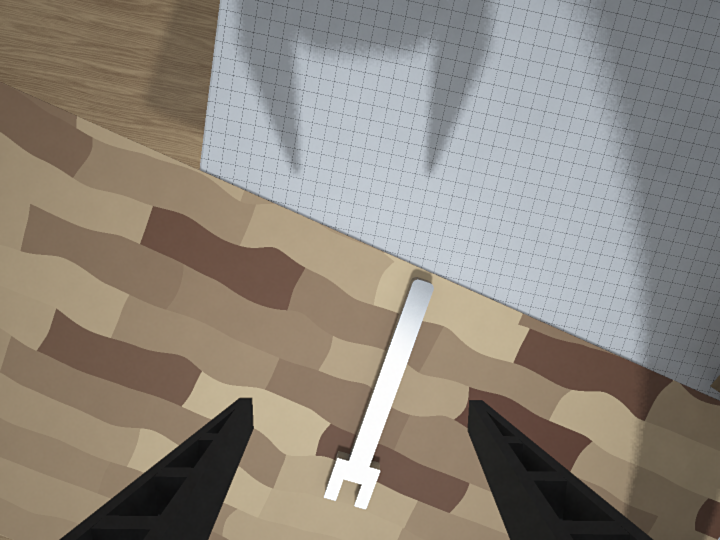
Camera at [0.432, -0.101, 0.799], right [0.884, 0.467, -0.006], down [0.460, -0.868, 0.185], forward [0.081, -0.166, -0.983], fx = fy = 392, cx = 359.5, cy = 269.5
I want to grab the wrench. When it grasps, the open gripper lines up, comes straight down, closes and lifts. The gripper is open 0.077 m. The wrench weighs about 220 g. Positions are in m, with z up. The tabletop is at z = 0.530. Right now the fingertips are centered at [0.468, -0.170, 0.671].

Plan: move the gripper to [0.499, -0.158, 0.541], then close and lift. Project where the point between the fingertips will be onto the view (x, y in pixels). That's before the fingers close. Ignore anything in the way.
[410, 317]

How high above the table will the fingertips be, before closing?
0.011 m

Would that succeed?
No

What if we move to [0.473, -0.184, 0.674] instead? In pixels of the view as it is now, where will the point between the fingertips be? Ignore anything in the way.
[356, 458]

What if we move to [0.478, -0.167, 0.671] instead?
[389, 420]

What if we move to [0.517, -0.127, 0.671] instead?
[540, 377]
